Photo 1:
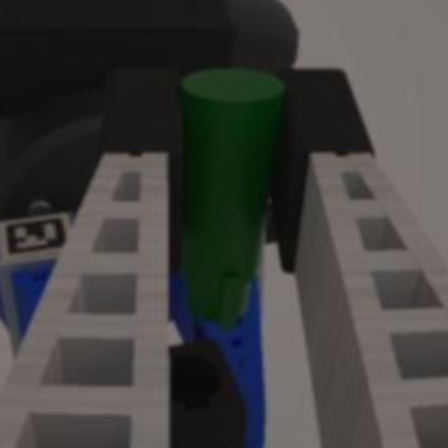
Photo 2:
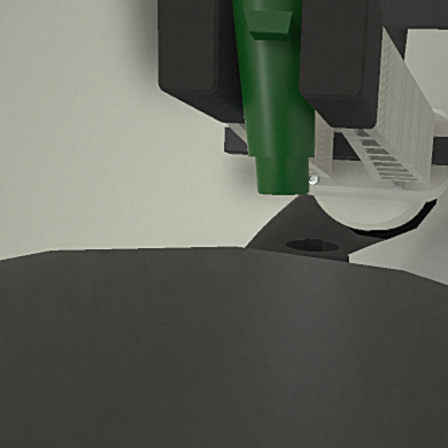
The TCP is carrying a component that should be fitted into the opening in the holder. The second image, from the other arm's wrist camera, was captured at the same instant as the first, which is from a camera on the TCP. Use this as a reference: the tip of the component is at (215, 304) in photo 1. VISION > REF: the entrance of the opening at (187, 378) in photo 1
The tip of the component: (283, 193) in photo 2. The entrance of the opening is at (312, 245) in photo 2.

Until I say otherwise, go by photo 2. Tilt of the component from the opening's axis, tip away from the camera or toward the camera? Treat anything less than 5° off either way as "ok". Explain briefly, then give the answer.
If it were straight, the component would be seen about 85° from end-on
It's seen about 86° from end-on
Its back end leans 86 - 85 = 1° away from the camera, so its tip points toward the camera
Answer: ok
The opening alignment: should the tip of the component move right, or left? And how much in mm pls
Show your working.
Tip at (283, 193), opening at (312, 245)
Gap along the axis ≈ 10.4 mm
Pushed straight in, it lands at (282, 247)
Its miss has a component of 29.9 px left
Scale that way ≈ 5.12 px/mm
Offset = 29.9 / 5.12 = 5.8 mm
Answer: right, 5.8 mm
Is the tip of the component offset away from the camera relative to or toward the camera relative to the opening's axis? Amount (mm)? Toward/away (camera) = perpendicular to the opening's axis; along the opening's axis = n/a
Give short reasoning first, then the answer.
Photo 2: tip at (283, 193), opening at (312, 245)
Photo 1: tip at (215, 304), opening at (187, 378)
Let g be the gap along the axis, d the offset away from photo 2's camera, and s the offset to the right in photo 2
s ≈ -5.8 mm
In photo 2 it looks 9.4 mm out along the axis: 0.98 g + 0.21 d + 0.01 s = 9.4
In photo 1 it looks 11.0 mm out along the axis: 0.73 g - 0.65 d - 0.2 s = 11.0
Solving: g = 10.4 mm, d = -3.5 mm
Answer: toward, 3.5 mm
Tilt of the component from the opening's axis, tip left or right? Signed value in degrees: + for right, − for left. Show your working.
Tip at (283, 193)
20 mm back along its center line: (278, 73)
If it were straight, that would be at (286, 74)
The difference has a component of 8.3 px left
At about 6.02 px/mm, that's 8.3 / 6.02 = 1.4 mm
Its back end leans asin(1.4 / 20) = 4° that way, so its tip points right
Answer: 4
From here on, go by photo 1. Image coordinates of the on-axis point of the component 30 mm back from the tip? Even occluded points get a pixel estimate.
(230, 122)
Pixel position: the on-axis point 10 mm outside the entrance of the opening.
(185, 328)
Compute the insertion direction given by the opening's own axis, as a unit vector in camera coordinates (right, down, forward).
[0.03, 0.90, 0.44]
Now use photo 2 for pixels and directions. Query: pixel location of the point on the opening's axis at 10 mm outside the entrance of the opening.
(314, 195)
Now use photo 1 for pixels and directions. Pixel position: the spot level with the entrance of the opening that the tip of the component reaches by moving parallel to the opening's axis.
(215, 356)
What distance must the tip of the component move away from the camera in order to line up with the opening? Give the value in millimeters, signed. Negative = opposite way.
-5.1
